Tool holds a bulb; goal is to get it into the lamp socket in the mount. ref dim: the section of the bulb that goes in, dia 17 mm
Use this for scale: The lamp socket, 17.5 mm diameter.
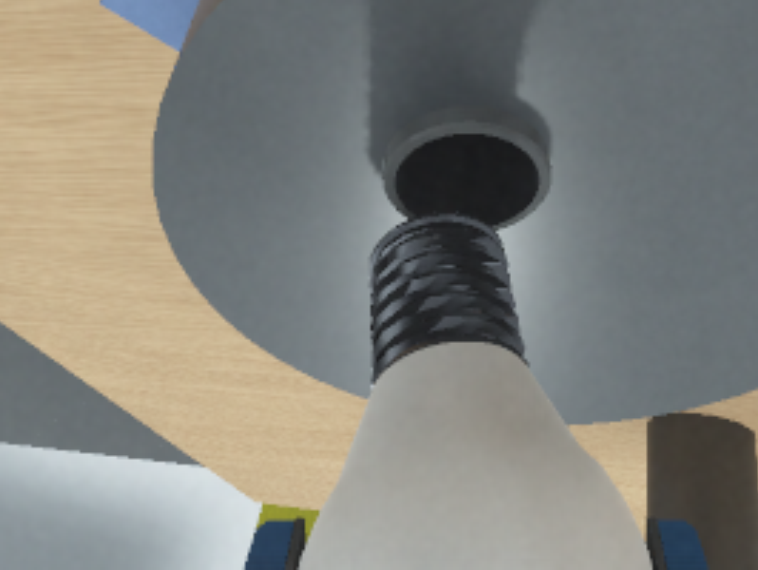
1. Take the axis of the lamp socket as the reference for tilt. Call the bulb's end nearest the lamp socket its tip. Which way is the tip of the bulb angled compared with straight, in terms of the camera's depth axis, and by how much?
Away from the camera, 4°
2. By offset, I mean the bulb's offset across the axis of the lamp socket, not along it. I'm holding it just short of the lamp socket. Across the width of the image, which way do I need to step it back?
To the right.
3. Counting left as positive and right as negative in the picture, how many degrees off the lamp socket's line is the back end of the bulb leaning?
-6°
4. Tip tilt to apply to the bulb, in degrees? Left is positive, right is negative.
-6°
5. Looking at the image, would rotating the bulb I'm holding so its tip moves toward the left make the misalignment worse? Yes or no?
Yes
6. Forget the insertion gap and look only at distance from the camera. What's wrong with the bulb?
Too far from the camera.
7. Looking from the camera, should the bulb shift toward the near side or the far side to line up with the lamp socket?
Near side
